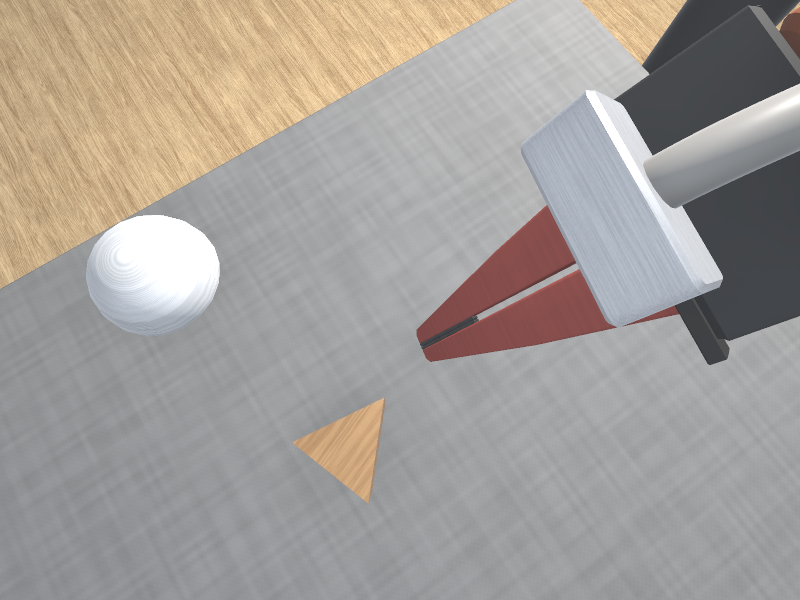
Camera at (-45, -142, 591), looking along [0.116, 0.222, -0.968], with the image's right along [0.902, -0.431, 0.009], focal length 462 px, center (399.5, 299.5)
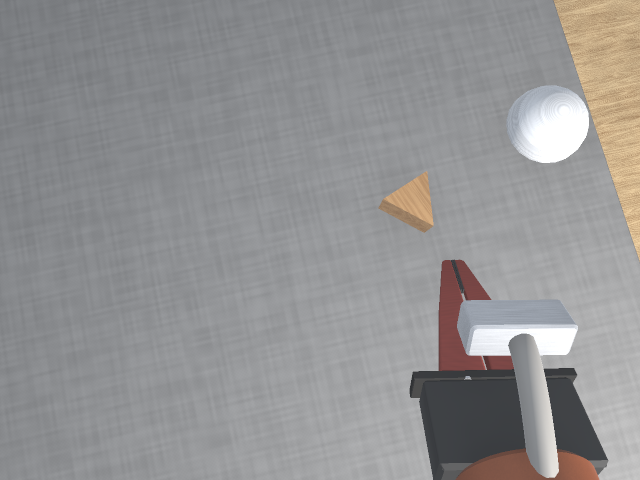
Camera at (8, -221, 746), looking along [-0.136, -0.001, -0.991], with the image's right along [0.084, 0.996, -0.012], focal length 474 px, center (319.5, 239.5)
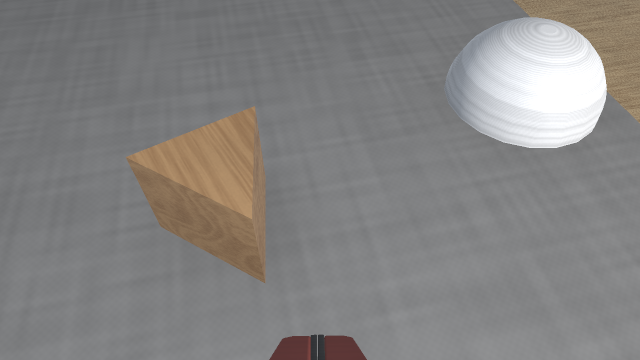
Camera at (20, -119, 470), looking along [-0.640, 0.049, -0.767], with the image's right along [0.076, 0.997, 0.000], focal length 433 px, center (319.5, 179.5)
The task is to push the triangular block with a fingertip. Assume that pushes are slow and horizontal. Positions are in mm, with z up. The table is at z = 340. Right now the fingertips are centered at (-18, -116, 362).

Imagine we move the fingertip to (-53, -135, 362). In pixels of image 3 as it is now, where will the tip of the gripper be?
(246, 227)

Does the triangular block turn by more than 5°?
No.
